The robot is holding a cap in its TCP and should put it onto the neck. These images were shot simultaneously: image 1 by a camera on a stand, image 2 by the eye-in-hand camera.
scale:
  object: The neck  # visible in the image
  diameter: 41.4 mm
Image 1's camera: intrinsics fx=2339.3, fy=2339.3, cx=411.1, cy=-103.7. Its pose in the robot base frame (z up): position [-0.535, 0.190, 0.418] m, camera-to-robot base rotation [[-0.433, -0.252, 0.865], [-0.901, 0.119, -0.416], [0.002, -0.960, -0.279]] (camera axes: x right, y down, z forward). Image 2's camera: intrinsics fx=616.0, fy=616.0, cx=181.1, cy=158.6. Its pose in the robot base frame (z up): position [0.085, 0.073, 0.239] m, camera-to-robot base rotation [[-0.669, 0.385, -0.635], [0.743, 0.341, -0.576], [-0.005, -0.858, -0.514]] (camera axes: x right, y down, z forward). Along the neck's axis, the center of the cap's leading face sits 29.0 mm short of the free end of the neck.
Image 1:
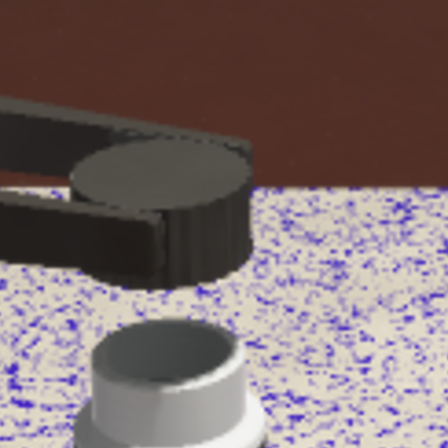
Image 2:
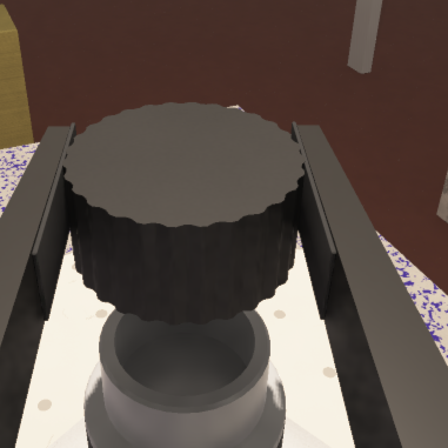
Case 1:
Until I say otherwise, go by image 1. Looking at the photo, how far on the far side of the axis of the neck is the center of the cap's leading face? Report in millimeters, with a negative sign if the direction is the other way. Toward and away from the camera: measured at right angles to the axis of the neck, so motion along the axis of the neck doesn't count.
0

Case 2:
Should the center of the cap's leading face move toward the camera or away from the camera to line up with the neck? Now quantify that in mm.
0 mm
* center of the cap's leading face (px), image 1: (163,251)
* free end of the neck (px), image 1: (167,351)
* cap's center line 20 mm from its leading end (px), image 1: (160,182)
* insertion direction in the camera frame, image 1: [0.00, 0.96, 0.28]
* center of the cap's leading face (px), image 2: (184,243)
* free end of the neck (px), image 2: (184,336)
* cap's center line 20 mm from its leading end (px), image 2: (183,164)
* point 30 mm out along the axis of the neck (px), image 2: (184,238)
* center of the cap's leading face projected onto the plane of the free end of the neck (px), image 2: (184,338)
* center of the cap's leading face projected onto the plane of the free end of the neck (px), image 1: (165,351)
